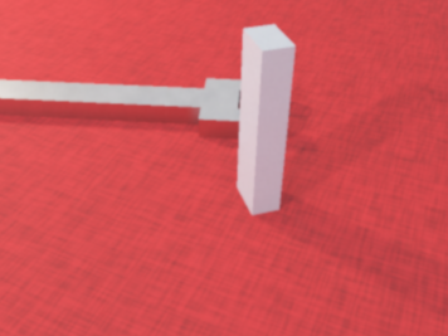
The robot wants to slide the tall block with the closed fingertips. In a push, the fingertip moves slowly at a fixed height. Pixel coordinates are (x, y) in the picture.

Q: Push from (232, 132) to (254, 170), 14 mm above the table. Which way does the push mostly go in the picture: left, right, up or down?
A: down

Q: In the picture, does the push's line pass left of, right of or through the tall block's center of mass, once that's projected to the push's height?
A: Through it

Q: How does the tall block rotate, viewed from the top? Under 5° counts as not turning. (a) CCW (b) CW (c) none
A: c
